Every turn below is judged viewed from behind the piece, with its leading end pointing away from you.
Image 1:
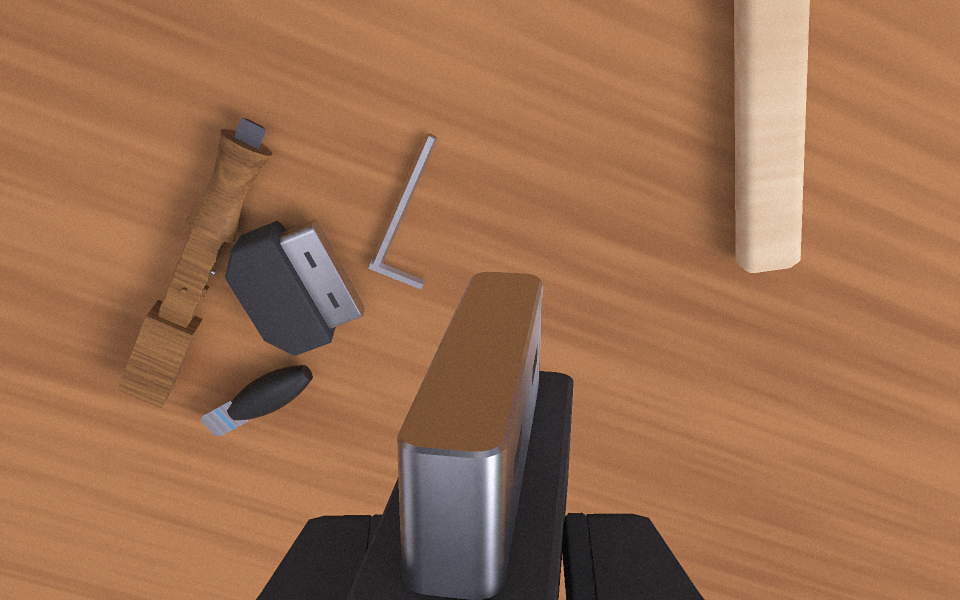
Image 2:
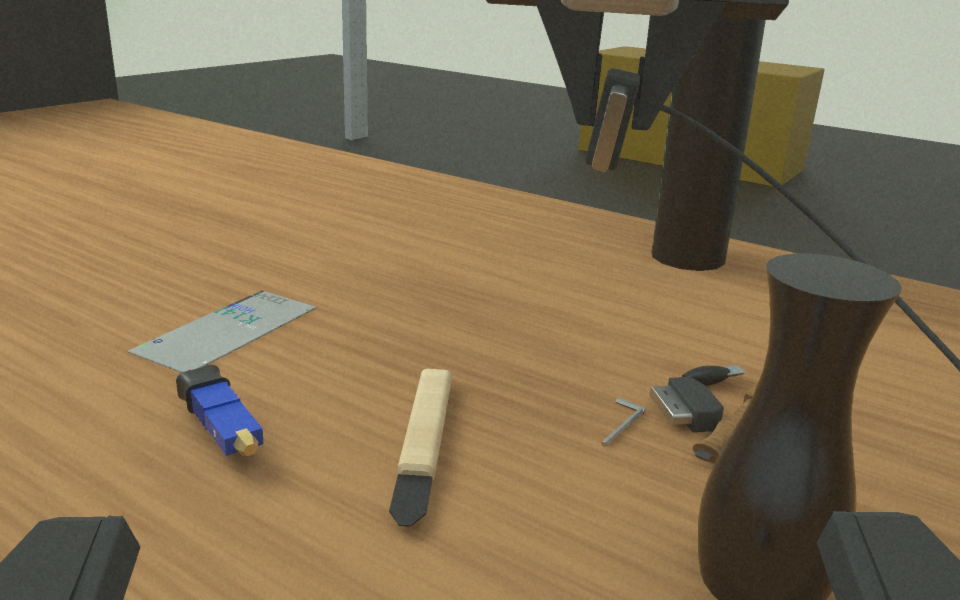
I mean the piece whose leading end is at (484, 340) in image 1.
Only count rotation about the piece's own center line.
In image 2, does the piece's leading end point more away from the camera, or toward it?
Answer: toward
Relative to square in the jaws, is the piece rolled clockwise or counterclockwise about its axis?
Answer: counterclockwise
